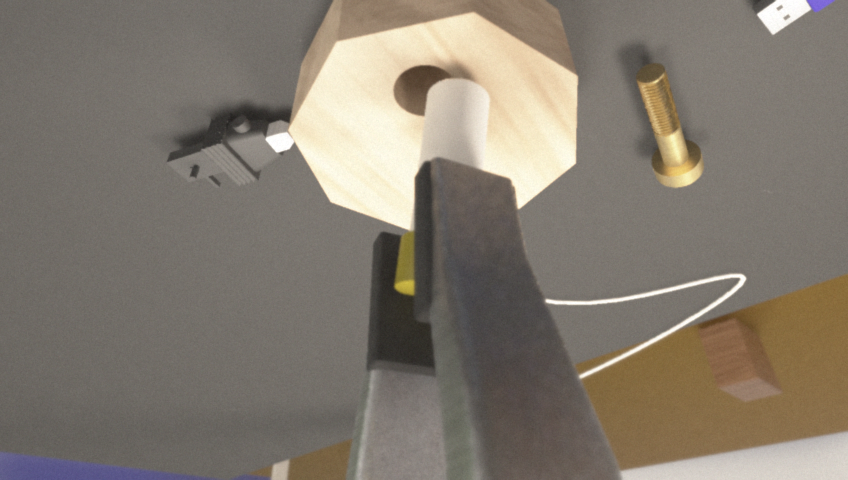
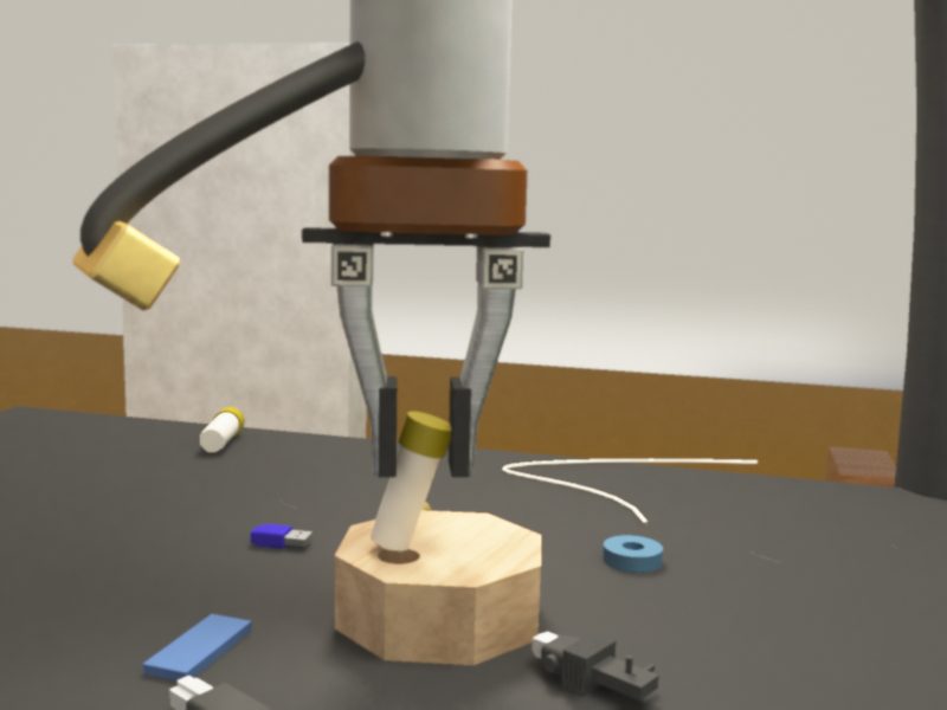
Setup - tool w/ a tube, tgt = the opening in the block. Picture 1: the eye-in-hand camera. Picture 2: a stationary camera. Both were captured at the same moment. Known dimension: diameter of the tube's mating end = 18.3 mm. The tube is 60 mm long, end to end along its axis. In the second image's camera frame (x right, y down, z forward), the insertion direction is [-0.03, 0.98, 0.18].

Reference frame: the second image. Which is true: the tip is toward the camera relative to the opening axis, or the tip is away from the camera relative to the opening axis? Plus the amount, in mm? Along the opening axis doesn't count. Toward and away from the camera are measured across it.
away, 8.8 mm
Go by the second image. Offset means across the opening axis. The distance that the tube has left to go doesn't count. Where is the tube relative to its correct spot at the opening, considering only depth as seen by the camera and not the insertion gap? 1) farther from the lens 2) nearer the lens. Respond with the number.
1
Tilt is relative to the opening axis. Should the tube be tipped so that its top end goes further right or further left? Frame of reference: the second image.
left
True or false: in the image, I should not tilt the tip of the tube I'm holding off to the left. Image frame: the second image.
True
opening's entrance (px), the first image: (424, 91)
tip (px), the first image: (458, 95)
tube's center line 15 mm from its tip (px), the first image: (453, 140)
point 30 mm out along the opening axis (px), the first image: (426, 165)
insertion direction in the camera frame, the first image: [-0.01, -0.82, 0.57]
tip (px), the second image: (388, 543)
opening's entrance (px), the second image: (399, 556)
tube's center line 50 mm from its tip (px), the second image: (424, 441)
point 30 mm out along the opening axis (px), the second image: (399, 491)
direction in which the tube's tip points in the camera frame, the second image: [-0.33, 0.93, 0.15]
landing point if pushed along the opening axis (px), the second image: (388, 548)
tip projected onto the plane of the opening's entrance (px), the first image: (458, 89)
